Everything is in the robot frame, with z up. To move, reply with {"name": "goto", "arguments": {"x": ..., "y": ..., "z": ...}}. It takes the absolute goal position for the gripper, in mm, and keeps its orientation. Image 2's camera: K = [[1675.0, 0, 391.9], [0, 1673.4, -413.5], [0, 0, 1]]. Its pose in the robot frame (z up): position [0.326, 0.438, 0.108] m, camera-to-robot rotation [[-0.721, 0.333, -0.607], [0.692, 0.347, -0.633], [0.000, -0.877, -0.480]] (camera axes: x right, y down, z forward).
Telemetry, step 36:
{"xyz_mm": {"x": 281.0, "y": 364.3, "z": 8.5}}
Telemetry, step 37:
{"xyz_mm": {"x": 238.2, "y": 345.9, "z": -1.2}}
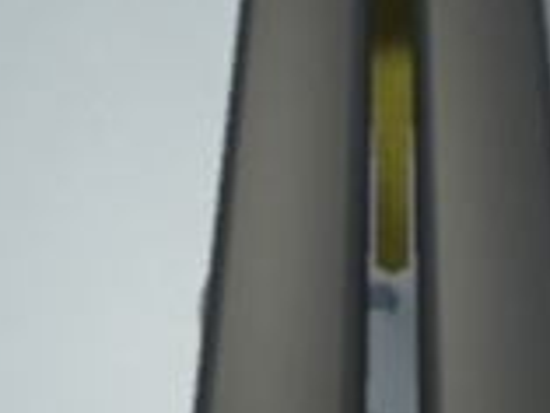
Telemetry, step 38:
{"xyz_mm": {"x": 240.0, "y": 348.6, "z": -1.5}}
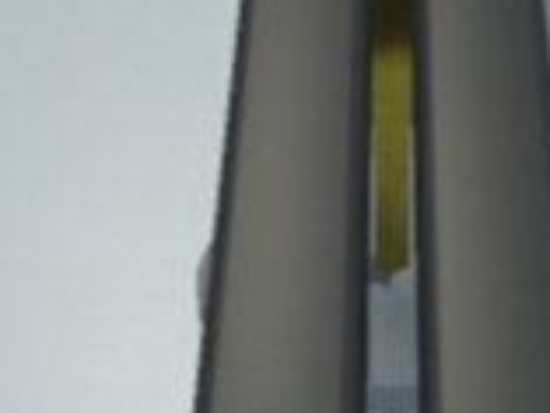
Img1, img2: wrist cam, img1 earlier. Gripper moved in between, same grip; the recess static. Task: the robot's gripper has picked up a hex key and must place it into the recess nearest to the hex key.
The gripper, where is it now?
{"x": 240.0, "y": 348.6, "z": -1.5}
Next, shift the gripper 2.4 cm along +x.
{"name": "goto", "arguments": {"x": 264.0, "y": 348.6, "z": -1.5}}
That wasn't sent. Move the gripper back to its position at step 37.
{"name": "goto", "arguments": {"x": 238.2, "y": 345.9, "z": -1.2}}
